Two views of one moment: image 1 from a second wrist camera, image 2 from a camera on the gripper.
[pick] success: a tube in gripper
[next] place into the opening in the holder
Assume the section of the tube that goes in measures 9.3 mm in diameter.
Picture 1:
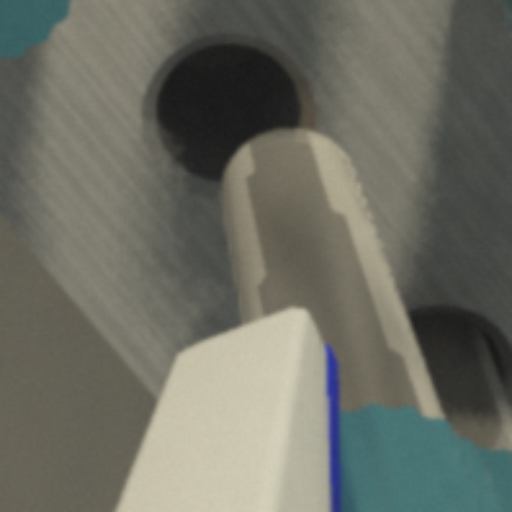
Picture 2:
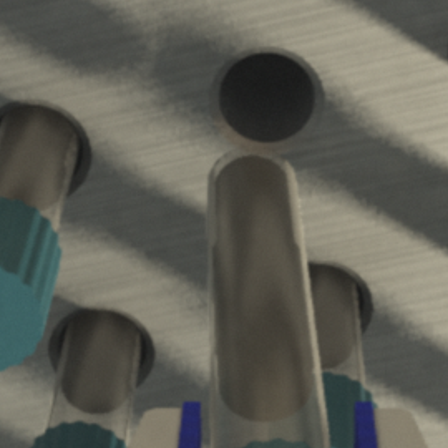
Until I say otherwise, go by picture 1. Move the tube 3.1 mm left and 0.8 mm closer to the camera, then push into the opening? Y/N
No. Swing the tube's back end 3° farther from the camera, pivoting on its tip. Then make that move, and guide it straight in.
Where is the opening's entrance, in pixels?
(229, 118)
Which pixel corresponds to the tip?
(288, 190)
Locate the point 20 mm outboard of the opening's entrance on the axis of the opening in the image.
(244, 212)
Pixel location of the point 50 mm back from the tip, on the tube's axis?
(367, 486)
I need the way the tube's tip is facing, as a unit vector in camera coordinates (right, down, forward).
[-0.09, -0.33, 0.94]
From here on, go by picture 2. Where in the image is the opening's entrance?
(266, 101)
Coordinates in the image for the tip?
(251, 183)
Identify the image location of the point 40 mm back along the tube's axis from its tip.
(266, 399)
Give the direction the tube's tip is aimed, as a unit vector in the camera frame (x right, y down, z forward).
[-0.05, -0.52, 0.85]
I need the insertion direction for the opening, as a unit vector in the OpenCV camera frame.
[0.00, -0.50, 0.87]
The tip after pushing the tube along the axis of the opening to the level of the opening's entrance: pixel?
(253, 125)
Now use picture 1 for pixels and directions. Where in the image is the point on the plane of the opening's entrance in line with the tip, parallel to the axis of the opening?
(273, 120)
